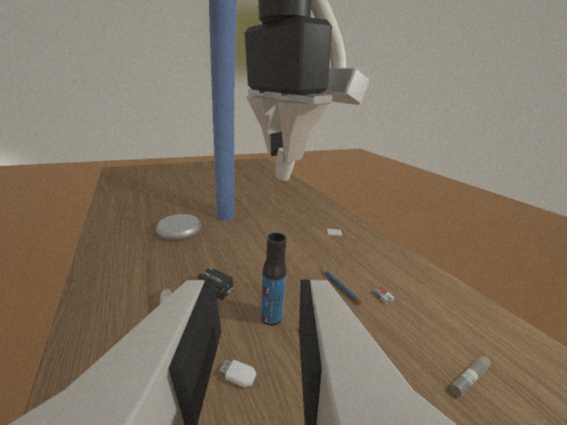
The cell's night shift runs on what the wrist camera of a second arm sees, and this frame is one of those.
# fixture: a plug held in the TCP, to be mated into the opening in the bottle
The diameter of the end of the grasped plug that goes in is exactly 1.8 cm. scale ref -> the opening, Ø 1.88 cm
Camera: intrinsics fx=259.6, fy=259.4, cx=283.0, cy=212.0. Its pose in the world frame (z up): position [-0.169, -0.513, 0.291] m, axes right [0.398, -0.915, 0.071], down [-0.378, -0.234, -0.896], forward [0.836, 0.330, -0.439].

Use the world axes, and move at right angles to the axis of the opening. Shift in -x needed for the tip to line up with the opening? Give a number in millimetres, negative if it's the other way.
+1.4
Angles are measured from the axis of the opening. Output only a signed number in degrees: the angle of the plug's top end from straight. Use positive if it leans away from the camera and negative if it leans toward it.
-7
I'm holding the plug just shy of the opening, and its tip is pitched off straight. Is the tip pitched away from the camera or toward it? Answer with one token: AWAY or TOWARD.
AWAY
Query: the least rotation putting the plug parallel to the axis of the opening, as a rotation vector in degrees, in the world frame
[-9, 4, 0]
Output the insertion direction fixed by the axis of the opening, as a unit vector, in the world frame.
[0.00, 0.00, -1.00]
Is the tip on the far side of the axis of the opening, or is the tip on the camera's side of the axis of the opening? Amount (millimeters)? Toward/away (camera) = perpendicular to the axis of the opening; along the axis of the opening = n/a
Can't tell exactly from this view: somewhere between 3.0 mm to the camera's side and 7.0 mm to the far side. I'd look again from closer, or from another side.
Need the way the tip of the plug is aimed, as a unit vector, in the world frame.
[0.08, 0.16, -0.98]
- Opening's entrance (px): (276, 237)
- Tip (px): (282, 177)
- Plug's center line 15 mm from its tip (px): (285, 164)
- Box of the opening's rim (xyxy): [269, 233, 284, 241]
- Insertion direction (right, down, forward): [-0.07, 0.90, 0.44]
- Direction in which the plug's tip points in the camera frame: [-0.18, 0.82, 0.55]
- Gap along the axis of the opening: 73.7 mm
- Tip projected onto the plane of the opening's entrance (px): (278, 236)
